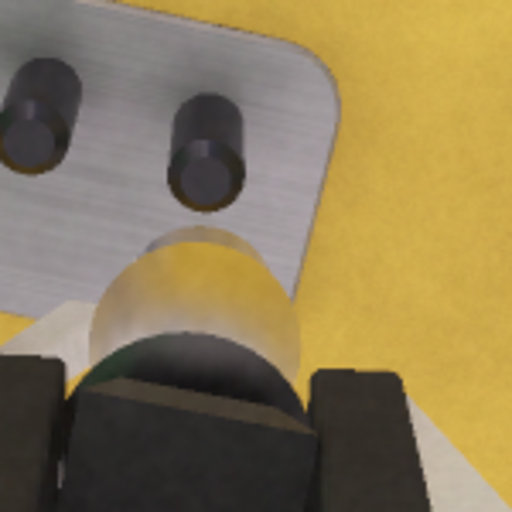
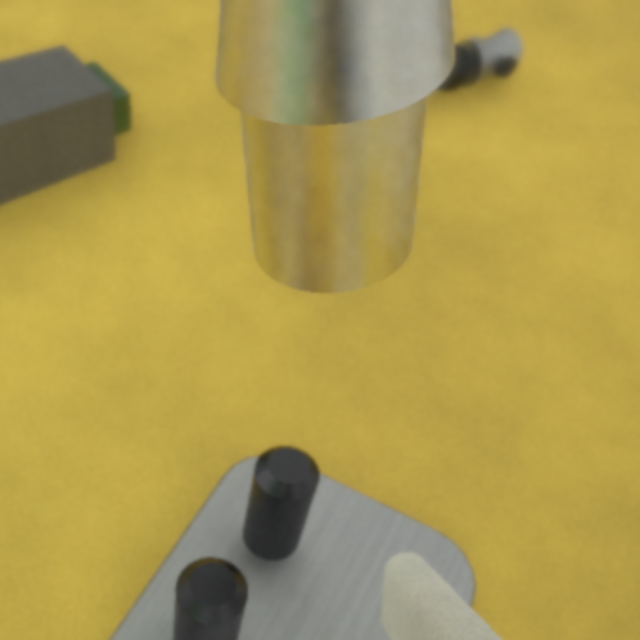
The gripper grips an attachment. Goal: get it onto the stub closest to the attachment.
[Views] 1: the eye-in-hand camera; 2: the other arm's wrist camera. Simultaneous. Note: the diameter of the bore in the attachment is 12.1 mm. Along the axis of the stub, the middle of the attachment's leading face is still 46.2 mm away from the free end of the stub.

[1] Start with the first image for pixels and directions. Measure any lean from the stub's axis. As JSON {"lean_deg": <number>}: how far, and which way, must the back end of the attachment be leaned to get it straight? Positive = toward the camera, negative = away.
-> {"lean_deg": -11}

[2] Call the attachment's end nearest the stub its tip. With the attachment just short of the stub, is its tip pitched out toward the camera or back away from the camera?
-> Back away from the camera

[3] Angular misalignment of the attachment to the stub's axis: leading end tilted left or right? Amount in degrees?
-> Right, 1 degree

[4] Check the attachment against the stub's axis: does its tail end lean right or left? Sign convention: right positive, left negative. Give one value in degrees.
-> -1
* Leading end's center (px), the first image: (199, 302)
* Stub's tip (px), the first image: (205, 181)
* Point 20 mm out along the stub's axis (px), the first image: (203, 233)
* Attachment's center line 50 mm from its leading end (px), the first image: (187, 426)
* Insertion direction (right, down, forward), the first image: [-0.04, -0.25, 0.97]
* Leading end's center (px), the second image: (331, 243)
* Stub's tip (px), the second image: (288, 465)
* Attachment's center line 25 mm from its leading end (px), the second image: (331, 20)
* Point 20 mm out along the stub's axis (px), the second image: (308, 389)
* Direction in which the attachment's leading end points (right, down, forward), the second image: [0.15, 0.61, 0.78]
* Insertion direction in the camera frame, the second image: [-0.03, 0.57, 0.82]
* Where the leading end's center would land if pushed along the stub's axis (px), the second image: (279, 462)
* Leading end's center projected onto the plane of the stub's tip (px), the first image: (206, 170)

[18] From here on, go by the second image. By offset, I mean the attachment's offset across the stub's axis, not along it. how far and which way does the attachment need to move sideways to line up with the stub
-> 2 mm right

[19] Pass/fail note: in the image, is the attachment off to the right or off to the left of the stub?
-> Off to the left
